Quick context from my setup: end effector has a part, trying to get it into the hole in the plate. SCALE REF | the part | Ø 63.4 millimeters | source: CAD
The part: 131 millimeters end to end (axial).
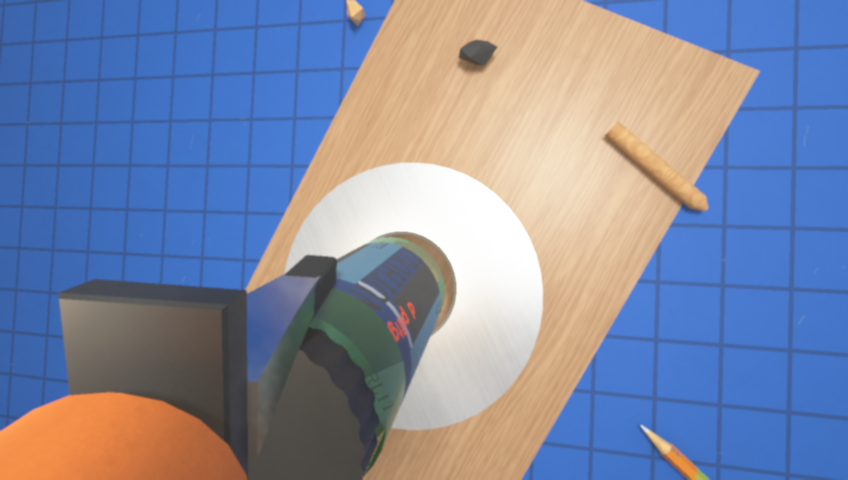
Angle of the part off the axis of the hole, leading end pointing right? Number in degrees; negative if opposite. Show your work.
Leading end at x=393, y=288
50 mm back along its center line: x=363, y=320
If it were straight, that would be at x=365, y=298
The difference has a component of 2.4 px left
At about 2.03 px/mm, that's 2.4 / 2.03 = 1.2 mm
Its tail end leans asin(1.2 / 50) = 1° that way, so its leading end points right
So: 1
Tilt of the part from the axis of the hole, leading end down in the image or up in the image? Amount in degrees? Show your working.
Leading end at x=393, y=288
50 mm back along its center line: x=363, y=320
If it were straight, that would be at x=365, y=298
The difference has a component of 22.8 px down in the image
At about 2.13 px/mm, that's 22.8 / 2.13 = 10.7 mm
Its tail end leans asin(10.7 / 50) = 12° that way, so its leading end points up in the image
So: up, 12 degrees
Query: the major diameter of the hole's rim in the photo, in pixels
107 px
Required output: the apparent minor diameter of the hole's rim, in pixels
103 px
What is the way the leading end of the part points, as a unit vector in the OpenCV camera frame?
[0.20, -0.18, 0.96]
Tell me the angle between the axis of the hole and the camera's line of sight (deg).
15 degrees
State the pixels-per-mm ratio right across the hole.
1.5
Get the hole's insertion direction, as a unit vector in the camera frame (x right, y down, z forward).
[0.18, 0.03, 0.98]
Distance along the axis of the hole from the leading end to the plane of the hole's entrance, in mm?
Hard to tell when looking along the axis: probably 8 to 34 mm. A look from the side would settle it.
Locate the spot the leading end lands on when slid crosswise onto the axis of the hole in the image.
x=395, y=289
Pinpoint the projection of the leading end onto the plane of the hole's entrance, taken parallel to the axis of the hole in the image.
x=398, y=286
